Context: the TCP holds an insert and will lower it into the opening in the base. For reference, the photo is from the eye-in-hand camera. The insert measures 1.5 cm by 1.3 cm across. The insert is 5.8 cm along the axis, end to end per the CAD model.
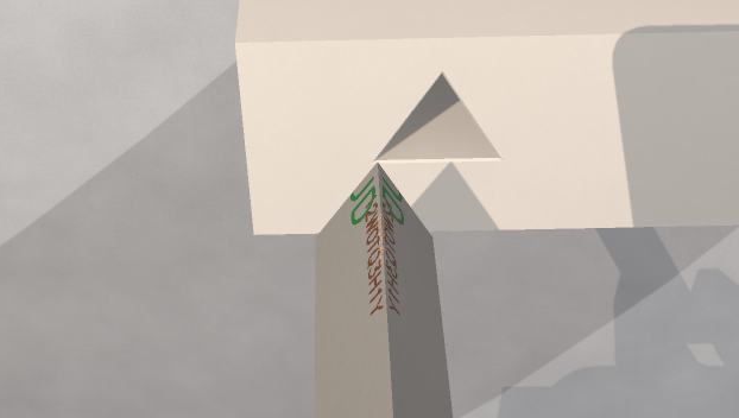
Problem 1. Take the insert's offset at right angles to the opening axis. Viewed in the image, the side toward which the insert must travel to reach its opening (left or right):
Right
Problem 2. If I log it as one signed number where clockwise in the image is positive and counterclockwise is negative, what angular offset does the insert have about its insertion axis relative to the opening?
2°
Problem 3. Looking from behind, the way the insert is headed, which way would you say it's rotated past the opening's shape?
Clockwise.
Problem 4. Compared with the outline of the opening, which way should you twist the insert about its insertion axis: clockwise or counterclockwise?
Twist it counterclockwise.
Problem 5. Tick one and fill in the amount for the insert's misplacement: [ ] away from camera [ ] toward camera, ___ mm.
Toward camera, 8.2 mm
